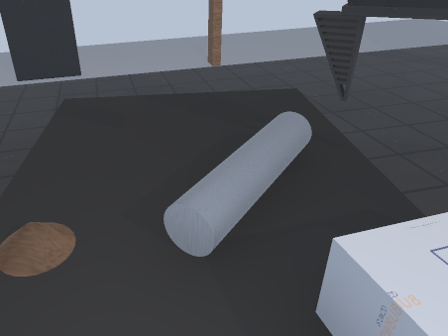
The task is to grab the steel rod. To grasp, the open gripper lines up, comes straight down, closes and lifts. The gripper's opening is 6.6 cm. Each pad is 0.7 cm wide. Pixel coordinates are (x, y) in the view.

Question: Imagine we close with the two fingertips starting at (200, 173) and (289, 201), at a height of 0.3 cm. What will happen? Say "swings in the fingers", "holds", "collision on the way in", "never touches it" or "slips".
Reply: holds
